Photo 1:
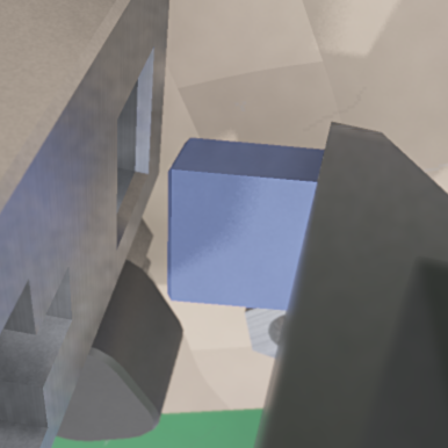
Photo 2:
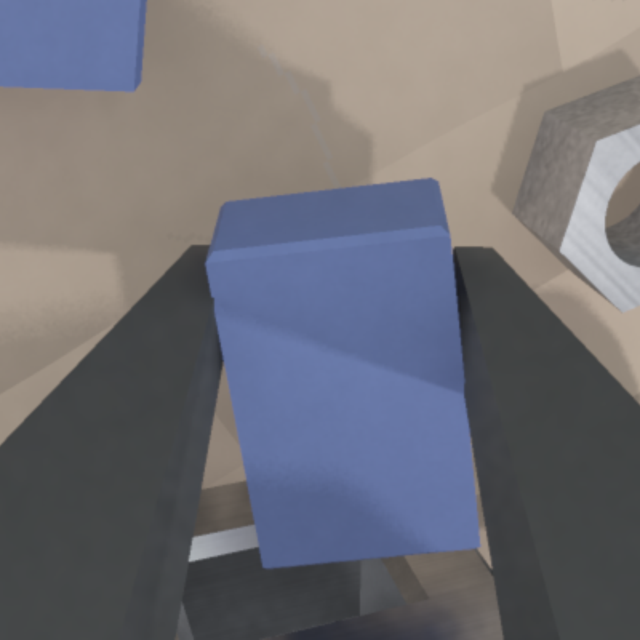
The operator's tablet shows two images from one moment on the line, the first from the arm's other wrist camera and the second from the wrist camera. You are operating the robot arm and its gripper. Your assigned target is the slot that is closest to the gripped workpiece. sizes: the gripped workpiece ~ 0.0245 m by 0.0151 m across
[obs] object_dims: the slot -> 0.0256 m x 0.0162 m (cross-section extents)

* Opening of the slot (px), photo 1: x=135, y=150
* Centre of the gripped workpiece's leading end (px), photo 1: x=176, y=217
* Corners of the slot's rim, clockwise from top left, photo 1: x=150, y=62, x=145, y=173, x=120, y=234, x=121, y=121
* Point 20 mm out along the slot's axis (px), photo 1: x=250, y=174
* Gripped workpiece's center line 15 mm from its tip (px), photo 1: x=261, y=224
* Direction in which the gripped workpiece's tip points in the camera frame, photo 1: [-1.00, -0.09, -0.02]
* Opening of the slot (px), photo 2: x=286, y=571
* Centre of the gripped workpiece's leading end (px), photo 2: x=370, y=521
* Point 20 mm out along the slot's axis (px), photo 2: x=283, y=432
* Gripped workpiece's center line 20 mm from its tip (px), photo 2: x=350, y=375
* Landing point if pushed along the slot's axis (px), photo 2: x=369, y=580
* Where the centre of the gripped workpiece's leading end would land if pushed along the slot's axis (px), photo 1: x=126, y=207

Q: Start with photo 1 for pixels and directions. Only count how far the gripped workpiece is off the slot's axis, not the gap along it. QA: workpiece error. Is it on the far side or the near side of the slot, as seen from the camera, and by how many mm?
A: Far side, 3 mm

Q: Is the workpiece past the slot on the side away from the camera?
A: Yes

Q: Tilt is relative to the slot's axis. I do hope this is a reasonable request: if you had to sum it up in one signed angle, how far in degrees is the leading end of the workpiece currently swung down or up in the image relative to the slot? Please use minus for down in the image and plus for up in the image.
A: -7°

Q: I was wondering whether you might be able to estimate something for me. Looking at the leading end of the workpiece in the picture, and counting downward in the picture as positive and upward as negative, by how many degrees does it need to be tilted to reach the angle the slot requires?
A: -7°

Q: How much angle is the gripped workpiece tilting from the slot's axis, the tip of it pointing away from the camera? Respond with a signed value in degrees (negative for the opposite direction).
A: +4

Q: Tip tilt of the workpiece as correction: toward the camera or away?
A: As correction, the tip should be tilted 4° toward the camera.

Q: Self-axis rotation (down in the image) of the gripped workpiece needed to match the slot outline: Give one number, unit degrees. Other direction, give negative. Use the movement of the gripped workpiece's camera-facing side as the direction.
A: +19

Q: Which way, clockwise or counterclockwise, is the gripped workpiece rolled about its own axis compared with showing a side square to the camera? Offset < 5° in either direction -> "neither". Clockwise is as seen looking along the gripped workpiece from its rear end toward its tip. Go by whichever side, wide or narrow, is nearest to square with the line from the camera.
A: Counterclockwise
